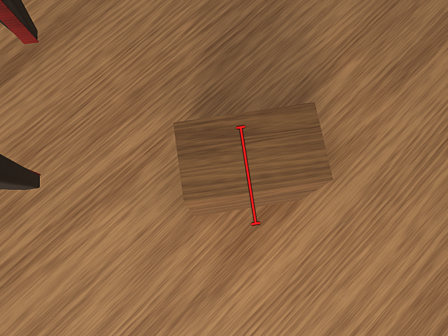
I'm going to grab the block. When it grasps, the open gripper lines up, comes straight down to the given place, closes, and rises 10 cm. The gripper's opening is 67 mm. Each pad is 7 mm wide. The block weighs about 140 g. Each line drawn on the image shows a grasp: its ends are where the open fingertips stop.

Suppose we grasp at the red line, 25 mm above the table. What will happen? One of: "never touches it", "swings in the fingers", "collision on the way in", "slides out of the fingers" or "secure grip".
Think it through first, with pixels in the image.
Open fingertips: (240, 127) and (255, 223)
Way in: clear.
The fingers overlap it by 42 mm from their tips.
Width at the pads: 44 mm
Once gripped, the pads press on it head-on.
Weight: about 140 g
Center of mass: (246, 167), 2 mm horizontally from the middle of where it's gripped
The pads can hold that.
Answer: secure grip
